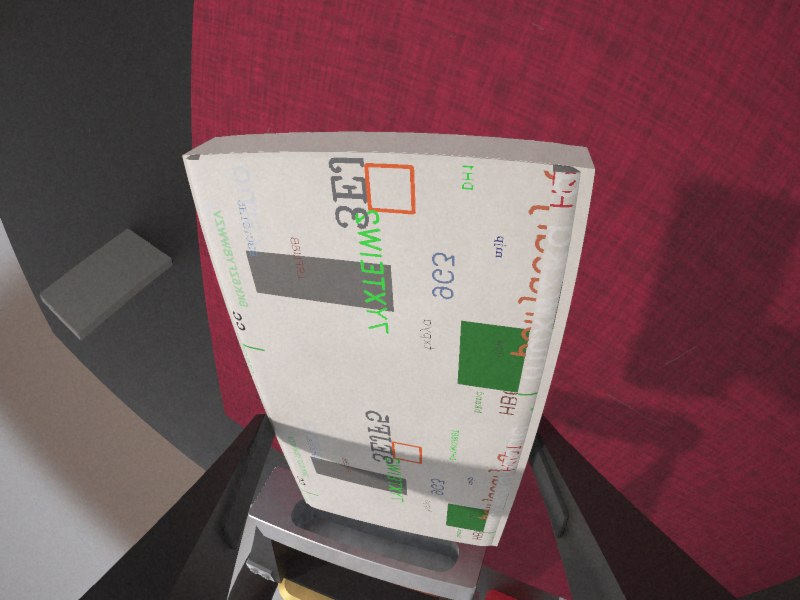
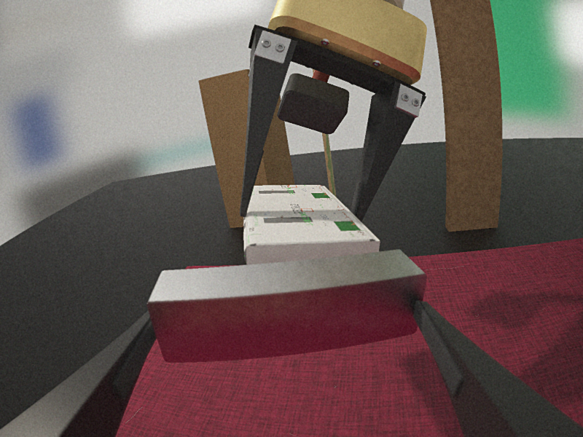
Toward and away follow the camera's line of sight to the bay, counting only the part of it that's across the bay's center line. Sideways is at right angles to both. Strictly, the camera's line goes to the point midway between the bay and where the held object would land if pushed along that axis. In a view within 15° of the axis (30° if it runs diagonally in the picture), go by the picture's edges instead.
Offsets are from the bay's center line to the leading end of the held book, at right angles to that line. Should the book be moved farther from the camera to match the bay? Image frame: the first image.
Yes
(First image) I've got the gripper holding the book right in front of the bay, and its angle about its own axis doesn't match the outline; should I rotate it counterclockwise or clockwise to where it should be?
Rotate it 3° clockwise.
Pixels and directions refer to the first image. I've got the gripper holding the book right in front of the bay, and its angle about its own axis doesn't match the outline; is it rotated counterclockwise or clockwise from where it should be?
It's rotated 3° counterclockwise from where it should be.
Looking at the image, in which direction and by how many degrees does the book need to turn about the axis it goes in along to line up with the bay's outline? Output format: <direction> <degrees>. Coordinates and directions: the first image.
clockwise 3
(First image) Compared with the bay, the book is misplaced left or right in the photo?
Right
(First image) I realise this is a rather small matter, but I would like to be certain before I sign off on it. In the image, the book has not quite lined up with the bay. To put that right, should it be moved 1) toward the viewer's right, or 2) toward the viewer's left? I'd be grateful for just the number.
2
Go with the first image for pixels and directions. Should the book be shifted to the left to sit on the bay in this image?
Yes
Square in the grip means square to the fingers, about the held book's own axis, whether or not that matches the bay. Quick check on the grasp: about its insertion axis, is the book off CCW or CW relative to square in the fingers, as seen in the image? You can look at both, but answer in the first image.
CW
